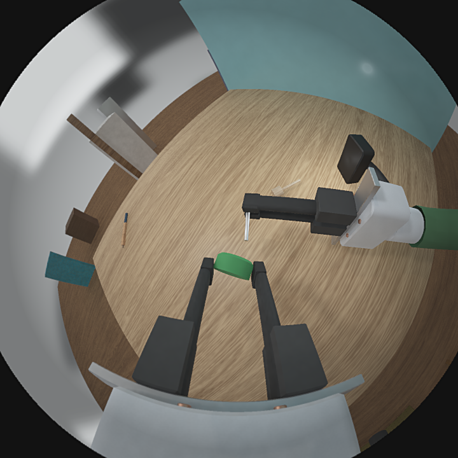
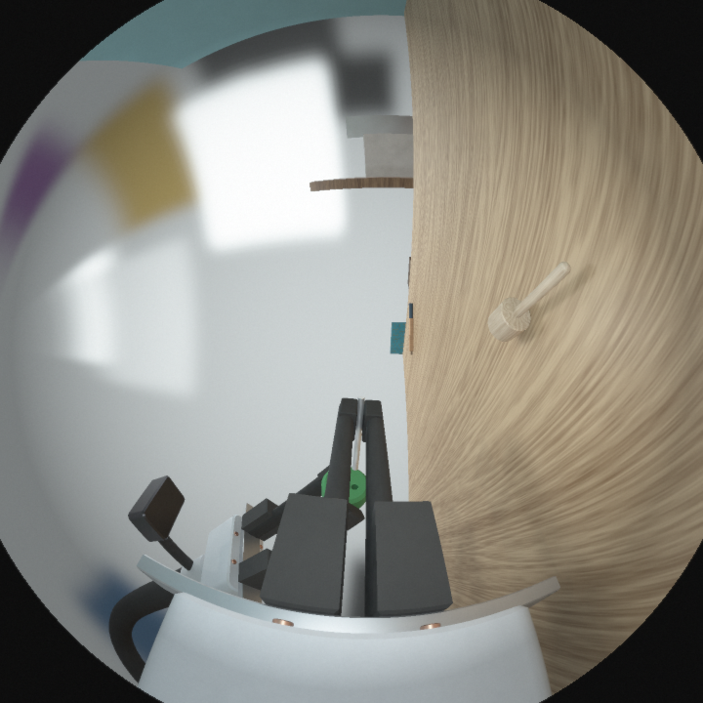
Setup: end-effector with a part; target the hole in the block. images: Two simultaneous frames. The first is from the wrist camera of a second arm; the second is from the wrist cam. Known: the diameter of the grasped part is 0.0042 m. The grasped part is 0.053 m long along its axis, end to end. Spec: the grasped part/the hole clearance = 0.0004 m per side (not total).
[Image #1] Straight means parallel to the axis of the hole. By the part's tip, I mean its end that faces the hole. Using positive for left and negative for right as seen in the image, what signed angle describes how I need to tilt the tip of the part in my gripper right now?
14°

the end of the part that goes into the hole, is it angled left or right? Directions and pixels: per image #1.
right

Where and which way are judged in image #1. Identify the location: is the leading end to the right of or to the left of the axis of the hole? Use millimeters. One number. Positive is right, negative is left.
-1

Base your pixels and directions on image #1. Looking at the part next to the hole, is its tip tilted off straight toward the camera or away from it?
Its tip is tilted off toward the camera.

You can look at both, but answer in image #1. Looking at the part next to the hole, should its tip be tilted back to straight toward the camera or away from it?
Its tip should be tilted back away from the camera.

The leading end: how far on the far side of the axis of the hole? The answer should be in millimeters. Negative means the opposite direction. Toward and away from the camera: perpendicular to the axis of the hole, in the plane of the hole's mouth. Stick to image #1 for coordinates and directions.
-1

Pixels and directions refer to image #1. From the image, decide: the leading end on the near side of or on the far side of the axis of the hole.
near side

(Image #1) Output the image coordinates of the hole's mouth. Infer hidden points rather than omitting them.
[240, 261]

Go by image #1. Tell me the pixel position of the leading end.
[246, 240]

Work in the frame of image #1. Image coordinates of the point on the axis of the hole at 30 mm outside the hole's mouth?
[249, 233]

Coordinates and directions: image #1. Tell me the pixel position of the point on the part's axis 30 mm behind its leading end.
[247, 214]

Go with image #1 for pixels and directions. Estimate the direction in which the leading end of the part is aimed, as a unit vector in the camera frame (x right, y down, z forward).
[-0.10, 0.91, -0.40]

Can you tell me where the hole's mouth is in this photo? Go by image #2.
[354, 486]

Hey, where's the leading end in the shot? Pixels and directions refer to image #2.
[355, 468]

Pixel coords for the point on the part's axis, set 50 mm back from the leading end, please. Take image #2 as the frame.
[360, 402]

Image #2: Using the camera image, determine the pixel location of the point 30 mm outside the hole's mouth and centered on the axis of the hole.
[358, 462]

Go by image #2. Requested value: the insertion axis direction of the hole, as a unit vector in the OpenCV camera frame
[-0.07, 0.90, 0.43]

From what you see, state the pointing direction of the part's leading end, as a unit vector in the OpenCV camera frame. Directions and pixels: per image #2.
[-0.06, 0.98, 0.20]

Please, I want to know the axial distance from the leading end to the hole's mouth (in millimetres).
21 mm

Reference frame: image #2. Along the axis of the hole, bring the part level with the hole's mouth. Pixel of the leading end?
[352, 485]

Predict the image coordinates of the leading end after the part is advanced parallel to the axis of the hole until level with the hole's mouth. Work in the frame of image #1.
[239, 260]

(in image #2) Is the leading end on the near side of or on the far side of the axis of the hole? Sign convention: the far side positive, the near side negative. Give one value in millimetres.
1
